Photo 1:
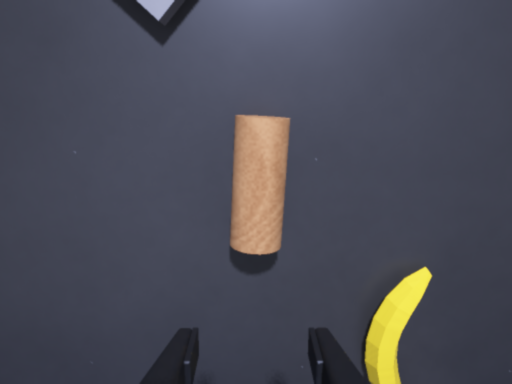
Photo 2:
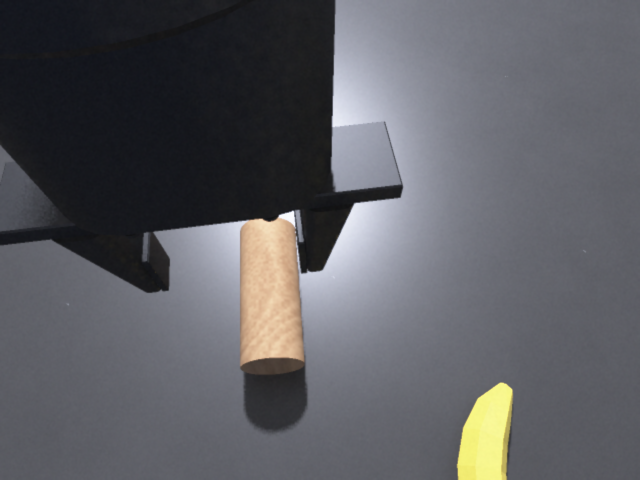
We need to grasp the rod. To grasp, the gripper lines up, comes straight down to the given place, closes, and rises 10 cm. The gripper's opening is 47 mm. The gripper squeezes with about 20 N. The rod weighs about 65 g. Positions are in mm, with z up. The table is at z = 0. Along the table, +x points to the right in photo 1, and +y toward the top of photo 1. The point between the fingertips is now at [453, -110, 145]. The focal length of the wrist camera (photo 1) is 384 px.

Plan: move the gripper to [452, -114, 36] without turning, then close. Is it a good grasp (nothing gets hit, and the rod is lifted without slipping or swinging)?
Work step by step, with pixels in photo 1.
Open fingertips: [218, 251] and [284, 251]
Their height above the table: 36 mm
Way in: clear.
The fingers overlap it by 3 mm from their tips.
They meet a corner or a slope.
That's too steep for friction to hold.
Answer: No
